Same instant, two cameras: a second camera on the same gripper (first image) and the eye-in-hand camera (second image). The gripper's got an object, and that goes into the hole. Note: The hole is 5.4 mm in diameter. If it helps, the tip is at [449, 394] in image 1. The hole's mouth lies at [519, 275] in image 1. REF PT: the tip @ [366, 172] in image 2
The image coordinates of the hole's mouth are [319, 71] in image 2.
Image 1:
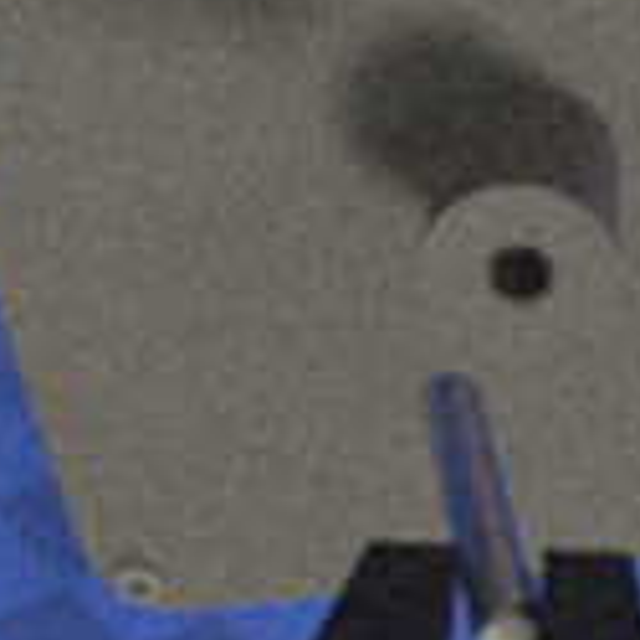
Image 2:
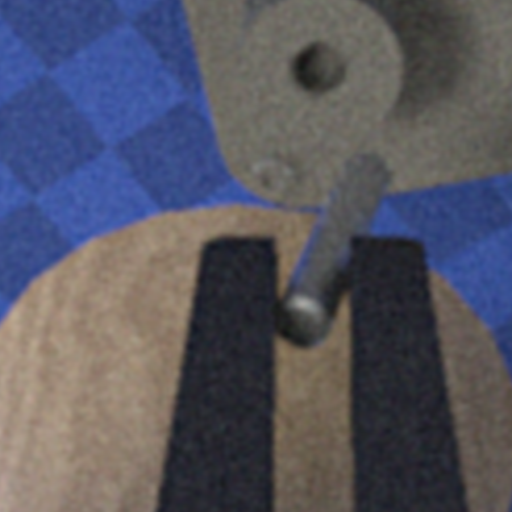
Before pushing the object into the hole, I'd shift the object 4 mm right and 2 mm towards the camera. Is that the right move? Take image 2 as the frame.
Not yet. That move goes the wrong way. Tilt the object's back end 12 degrees right, pivoting on its tip. Shift the object 4 mm left and 2 mm towards the camera. Then push it straight in.

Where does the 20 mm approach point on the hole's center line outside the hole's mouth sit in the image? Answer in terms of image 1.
[507, 408]

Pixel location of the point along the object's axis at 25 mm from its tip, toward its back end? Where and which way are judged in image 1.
[501, 605]

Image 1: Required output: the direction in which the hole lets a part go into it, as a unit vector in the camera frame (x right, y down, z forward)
[0.06, -0.54, 0.84]

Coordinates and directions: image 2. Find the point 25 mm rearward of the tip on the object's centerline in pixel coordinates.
[308, 307]

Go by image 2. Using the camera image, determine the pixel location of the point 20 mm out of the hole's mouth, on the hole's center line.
[319, 155]

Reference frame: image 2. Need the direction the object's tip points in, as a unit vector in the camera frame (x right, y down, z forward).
[0.21, -0.47, 0.86]

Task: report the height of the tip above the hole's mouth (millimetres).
21 mm

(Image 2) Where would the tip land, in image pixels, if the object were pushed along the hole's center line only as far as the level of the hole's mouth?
[362, 83]

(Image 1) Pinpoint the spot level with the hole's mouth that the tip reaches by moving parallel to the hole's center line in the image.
[467, 258]
